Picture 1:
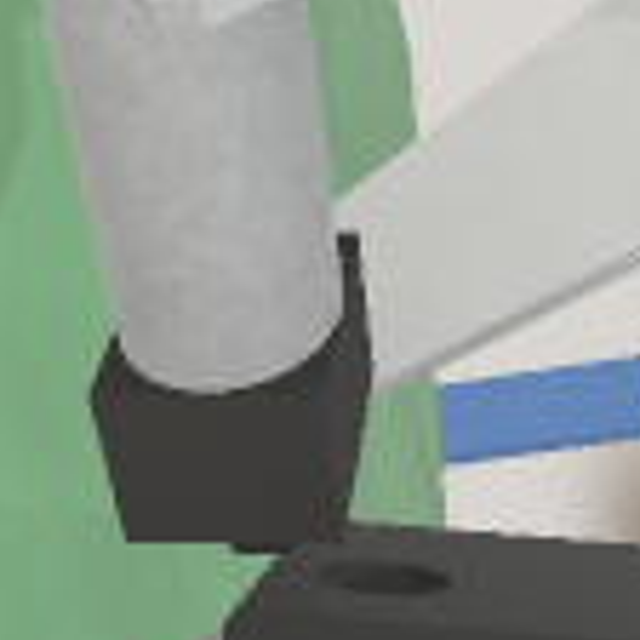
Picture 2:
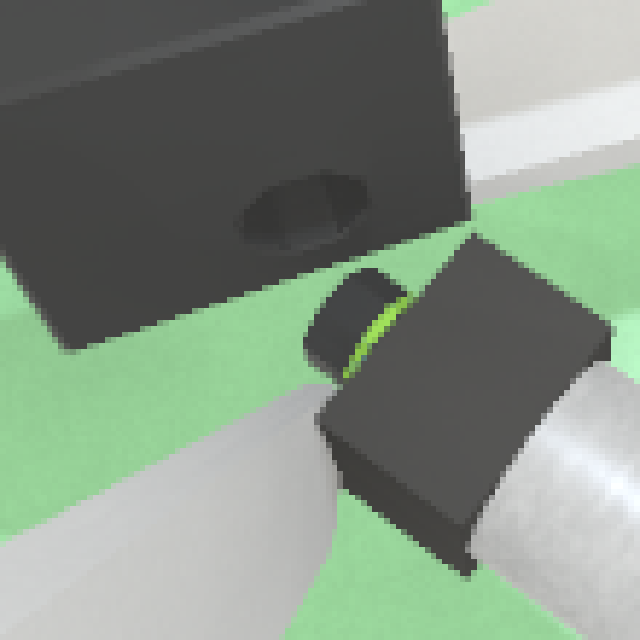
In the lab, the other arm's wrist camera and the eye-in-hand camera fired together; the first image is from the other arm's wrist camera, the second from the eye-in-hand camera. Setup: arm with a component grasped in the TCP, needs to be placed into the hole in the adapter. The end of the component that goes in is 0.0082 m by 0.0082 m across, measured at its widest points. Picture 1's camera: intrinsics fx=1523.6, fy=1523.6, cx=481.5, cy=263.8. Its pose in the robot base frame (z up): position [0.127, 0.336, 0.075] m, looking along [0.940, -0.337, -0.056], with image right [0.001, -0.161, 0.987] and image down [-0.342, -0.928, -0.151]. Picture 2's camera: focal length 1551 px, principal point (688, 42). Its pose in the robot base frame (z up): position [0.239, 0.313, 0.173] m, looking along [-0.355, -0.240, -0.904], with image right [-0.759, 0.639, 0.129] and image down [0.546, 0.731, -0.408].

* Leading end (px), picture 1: (269, 517)
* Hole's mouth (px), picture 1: (384, 577)
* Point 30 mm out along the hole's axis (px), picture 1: (412, 180)
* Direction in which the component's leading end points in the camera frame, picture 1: [0.05, 0.81, 0.58]
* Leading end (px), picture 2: (337, 311)
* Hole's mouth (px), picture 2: (306, 214)
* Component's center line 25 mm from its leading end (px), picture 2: (595, 494)
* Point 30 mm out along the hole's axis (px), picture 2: (421, 588)
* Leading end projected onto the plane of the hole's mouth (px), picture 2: (324, 271)
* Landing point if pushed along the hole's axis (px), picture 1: (265, 567)
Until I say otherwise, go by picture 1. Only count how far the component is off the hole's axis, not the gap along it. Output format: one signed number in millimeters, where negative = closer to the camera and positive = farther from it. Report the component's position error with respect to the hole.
1.2
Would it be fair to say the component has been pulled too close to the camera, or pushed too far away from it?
pushed
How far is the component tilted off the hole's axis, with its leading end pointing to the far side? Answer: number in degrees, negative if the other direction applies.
33
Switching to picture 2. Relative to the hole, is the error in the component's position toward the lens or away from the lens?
Away from the lens
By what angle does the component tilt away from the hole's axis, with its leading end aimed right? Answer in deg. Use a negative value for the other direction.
-34
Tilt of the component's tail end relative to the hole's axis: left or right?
Right
